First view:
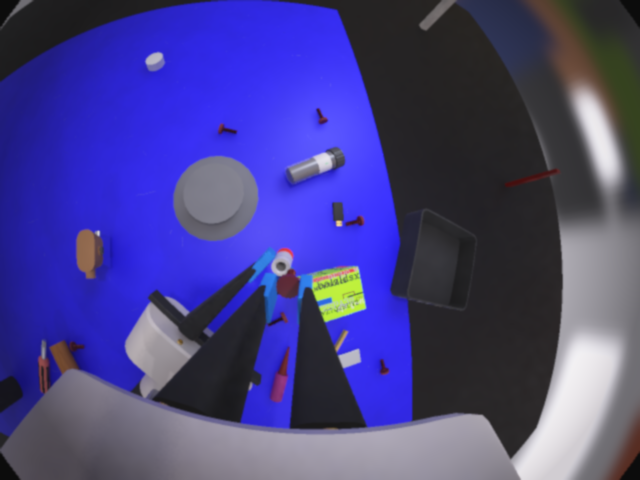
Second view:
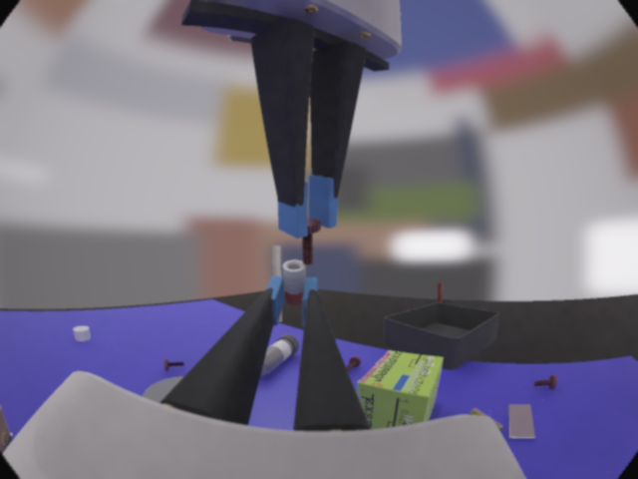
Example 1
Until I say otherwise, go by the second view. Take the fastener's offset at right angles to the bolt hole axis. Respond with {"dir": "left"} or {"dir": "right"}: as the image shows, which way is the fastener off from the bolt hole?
{"dir": "right"}
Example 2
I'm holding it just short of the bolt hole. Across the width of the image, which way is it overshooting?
To the right.
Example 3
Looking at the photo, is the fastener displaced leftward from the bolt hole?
No
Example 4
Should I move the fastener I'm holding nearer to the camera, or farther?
I should move it nearer.
